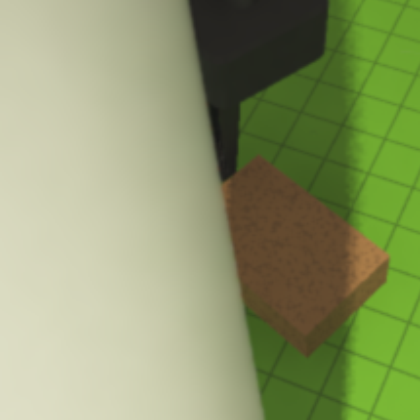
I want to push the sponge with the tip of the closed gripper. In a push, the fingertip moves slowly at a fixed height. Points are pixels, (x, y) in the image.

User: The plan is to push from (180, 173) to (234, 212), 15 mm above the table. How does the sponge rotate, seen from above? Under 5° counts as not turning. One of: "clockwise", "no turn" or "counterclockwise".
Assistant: no turn
